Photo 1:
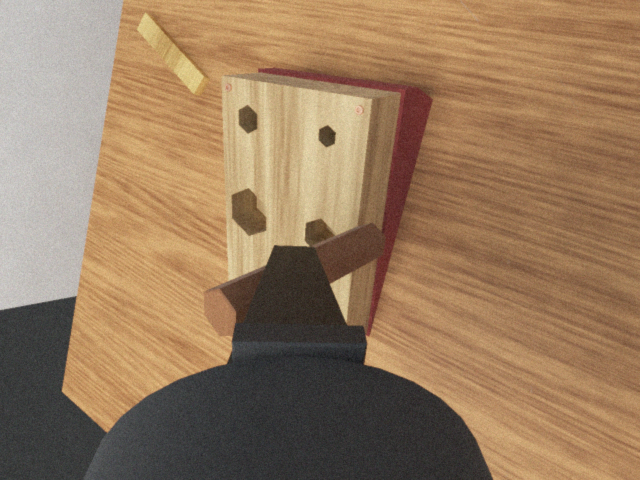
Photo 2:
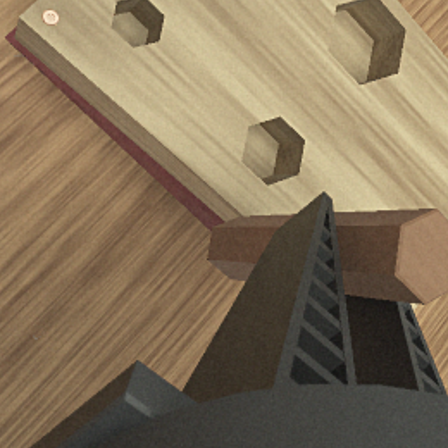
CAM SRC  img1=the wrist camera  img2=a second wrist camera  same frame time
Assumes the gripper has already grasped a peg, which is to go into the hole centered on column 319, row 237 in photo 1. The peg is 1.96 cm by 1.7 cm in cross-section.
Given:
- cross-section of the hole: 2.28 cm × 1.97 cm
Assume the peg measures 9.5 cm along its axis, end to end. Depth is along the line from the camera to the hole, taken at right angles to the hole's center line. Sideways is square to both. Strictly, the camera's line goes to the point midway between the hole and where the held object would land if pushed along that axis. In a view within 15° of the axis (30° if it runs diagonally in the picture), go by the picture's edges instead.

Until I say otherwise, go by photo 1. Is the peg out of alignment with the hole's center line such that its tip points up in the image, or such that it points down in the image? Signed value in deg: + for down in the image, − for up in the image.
7

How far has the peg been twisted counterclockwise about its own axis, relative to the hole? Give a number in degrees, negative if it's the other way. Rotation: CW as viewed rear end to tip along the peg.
0
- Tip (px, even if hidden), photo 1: (370, 240)
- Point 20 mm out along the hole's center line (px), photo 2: (298, 148)
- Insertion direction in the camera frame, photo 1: [0.54, -0.35, 0.77]
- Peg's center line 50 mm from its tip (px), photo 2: (317, 251)
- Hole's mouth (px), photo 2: (274, 150)
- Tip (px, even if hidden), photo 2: (234, 247)

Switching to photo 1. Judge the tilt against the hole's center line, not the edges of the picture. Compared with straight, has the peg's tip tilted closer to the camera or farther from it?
Closer to the camera.

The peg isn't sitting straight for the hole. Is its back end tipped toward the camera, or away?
Away
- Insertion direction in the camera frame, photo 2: [-0.48, -0.01, 0.88]
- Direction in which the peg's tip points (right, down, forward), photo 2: [-0.58, 0.05, 0.81]
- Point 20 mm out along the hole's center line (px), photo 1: (298, 250)
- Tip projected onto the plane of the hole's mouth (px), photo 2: (232, 246)
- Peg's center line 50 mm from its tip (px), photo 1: (305, 271)

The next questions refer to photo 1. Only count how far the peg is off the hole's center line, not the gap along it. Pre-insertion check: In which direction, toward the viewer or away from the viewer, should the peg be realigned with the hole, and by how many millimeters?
Away from the viewer, 28.7 mm

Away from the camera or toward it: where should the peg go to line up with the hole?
Away from it
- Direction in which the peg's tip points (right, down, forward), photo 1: [0.63, -0.26, 0.73]
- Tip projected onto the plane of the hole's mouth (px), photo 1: (373, 238)

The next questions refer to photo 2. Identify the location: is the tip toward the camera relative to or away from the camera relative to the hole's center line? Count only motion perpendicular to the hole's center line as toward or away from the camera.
Toward
